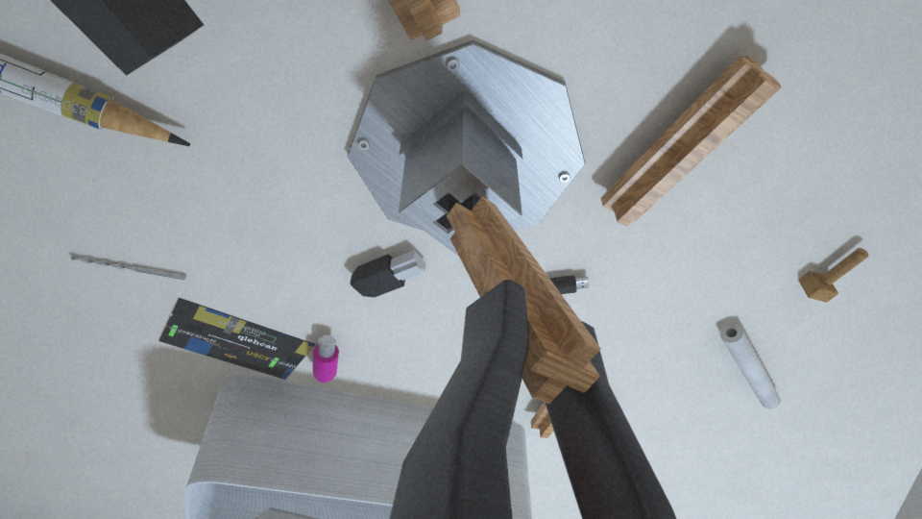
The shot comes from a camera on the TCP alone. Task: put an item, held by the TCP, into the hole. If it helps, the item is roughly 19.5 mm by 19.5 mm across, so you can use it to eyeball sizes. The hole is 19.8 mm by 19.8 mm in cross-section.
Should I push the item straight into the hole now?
No. Swing the item's rear end 16.1° left and 14.4° away from the camera, pivoting on its tip. Turn it 7.3° clockwise, as seen from its rear end. Shift the item 4.1 mm left and 4.3 mm away from the camera. Then guide it straight in.
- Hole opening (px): (460, 214)
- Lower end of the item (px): (471, 220)
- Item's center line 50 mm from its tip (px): (522, 302)
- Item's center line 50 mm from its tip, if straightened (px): (473, 336)
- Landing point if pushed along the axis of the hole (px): (471, 205)
